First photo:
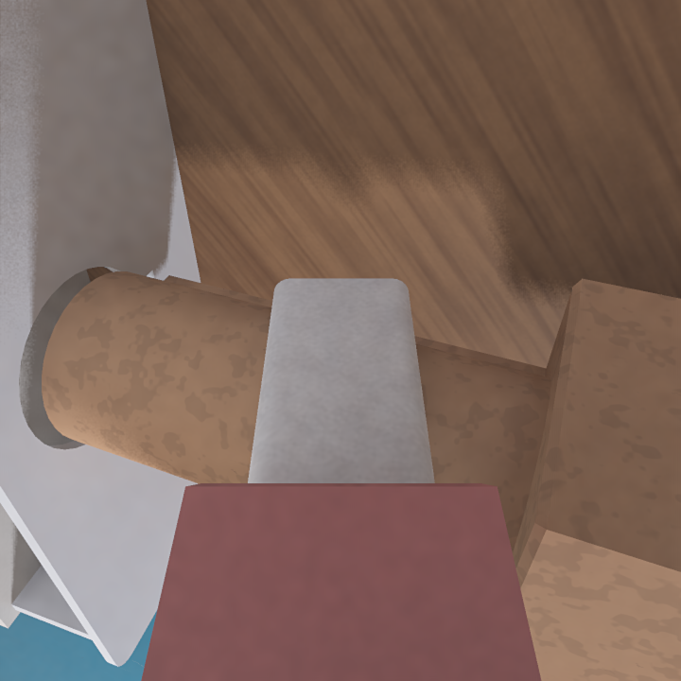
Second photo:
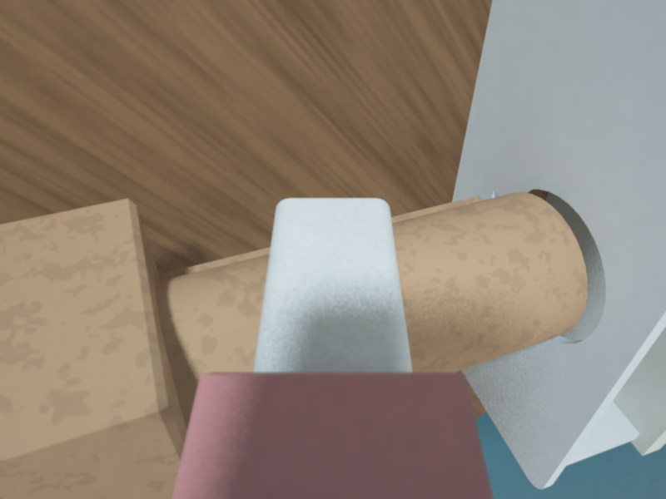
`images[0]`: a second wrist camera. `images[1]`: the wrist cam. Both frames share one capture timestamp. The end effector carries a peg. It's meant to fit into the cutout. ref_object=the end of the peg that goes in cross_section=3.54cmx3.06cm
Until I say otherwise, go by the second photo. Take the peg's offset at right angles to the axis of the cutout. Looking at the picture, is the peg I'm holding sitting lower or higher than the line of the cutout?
higher
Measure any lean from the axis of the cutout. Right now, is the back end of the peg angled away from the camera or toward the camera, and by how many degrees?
Toward the camera, 2 degrees
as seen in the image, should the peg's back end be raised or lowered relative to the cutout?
it should be raised.
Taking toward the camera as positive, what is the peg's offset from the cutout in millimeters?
-0.8 mm
